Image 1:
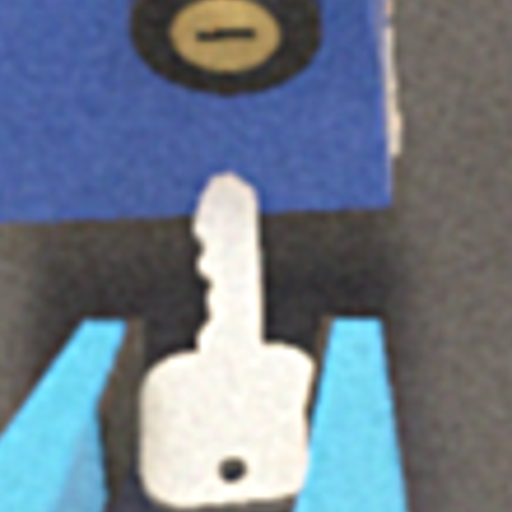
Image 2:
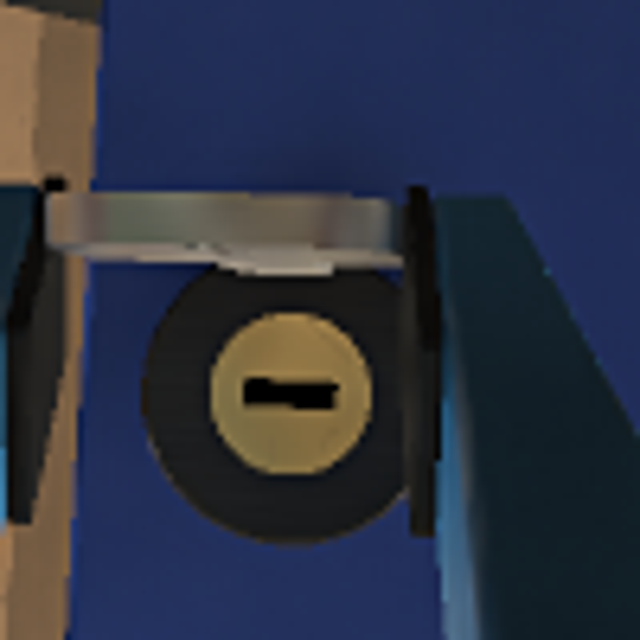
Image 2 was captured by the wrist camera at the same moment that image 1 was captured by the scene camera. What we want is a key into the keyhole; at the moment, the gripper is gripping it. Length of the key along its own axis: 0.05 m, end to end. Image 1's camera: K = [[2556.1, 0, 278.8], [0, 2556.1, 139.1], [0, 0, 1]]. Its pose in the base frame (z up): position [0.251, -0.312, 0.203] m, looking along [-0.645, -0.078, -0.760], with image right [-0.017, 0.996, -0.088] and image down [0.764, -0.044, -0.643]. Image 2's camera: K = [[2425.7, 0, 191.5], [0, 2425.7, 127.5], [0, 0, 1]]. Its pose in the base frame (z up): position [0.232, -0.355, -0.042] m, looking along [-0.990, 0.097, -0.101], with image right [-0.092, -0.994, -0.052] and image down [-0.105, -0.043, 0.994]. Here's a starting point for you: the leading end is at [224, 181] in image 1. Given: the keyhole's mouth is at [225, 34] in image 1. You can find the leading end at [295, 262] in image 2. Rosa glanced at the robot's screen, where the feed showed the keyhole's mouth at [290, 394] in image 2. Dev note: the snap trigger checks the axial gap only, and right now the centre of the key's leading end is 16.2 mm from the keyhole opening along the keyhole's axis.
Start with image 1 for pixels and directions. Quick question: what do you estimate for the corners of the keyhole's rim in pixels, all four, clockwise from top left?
[194, 29], [254, 26], [256, 38], [196, 41]

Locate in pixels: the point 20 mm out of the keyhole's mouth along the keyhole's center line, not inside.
[220, 151]

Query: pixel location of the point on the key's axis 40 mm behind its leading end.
[232, 439]

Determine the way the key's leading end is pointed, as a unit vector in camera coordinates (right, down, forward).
[-0.04, -0.76, 0.65]

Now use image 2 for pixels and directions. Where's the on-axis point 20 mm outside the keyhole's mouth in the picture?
[277, 395]

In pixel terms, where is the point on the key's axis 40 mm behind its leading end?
[228, 229]

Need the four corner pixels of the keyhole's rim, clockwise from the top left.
[245, 377], [337, 382], [336, 410], [243, 405]

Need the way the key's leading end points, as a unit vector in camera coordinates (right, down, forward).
[0.15, 0.11, 0.98]

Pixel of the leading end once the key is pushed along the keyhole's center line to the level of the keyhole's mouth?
[305, 271]

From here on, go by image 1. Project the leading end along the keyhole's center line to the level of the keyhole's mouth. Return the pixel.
[227, 87]

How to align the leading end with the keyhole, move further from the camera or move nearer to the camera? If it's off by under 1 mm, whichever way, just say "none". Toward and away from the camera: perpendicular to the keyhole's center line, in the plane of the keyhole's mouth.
nearer

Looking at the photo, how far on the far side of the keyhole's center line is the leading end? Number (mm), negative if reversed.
10

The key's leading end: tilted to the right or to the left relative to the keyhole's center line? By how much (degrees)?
left, 3°

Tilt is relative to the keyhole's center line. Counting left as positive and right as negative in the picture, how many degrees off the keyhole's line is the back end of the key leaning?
-3°

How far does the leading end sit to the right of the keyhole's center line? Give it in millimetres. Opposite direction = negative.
1

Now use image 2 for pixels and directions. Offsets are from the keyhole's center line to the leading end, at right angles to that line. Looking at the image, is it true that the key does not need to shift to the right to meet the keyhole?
Yes

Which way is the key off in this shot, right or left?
It's off to the right.
